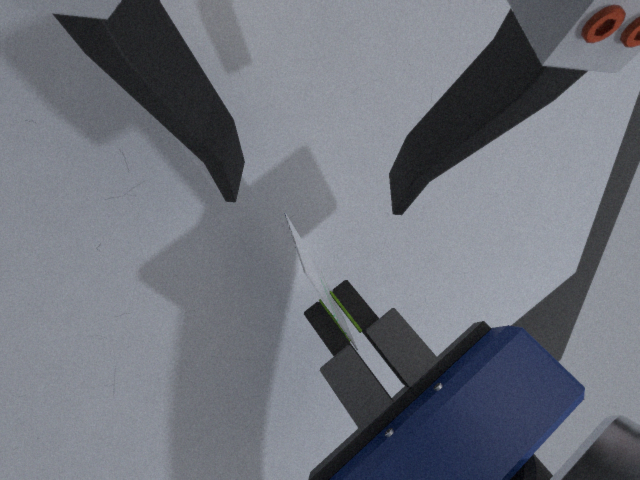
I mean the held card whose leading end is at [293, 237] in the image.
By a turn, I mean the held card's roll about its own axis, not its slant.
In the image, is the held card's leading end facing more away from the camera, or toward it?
toward
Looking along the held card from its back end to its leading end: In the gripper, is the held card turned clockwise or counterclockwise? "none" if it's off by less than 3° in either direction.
counterclockwise
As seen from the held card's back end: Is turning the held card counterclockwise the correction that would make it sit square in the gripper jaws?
no
